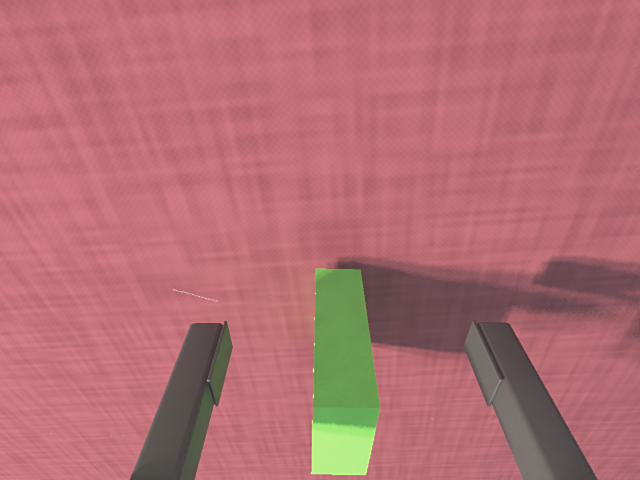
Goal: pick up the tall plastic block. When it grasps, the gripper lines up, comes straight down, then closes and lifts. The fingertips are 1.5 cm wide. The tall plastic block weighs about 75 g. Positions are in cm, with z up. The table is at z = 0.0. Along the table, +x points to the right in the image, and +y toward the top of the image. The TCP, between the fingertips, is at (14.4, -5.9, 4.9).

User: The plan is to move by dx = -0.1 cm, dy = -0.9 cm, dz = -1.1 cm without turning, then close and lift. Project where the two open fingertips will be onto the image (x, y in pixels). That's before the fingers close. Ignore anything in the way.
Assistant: (235, 327) and (450, 327)

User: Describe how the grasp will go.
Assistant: It's held firmly, and lifts cleanly.

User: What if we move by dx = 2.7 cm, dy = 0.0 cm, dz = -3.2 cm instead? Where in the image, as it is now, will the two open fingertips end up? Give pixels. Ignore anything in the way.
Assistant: (306, 277) and (504, 277)

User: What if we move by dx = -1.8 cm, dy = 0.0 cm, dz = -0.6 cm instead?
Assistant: (188, 322) and (416, 321)

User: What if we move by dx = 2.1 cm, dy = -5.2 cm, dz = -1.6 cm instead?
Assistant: (295, 377) and (475, 377)

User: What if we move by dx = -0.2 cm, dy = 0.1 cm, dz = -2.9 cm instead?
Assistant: (238, 281) and (440, 280)

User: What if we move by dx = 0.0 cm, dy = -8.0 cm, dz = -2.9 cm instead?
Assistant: (261, 387) and (417, 387)

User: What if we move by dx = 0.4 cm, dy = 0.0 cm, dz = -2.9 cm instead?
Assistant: (253, 282) and (454, 281)

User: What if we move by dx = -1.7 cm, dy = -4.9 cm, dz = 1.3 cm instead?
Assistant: (199, 435) and (409, 435)

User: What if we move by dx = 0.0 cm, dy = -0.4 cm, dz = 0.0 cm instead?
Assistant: (231, 341) and (465, 341)
